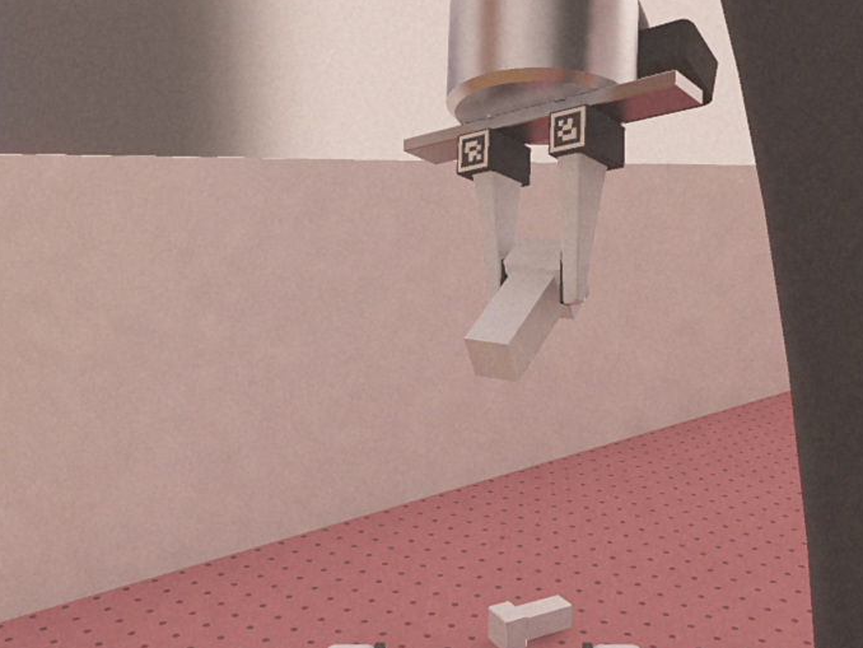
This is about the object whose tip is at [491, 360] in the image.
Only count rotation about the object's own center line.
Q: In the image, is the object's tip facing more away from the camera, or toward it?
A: Toward

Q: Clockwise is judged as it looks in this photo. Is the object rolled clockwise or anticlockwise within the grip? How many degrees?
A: 13° clockwise

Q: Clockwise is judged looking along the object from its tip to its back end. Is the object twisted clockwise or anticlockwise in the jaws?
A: Clockwise

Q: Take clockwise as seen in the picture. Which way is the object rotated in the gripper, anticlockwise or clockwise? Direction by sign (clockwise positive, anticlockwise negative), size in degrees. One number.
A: 13
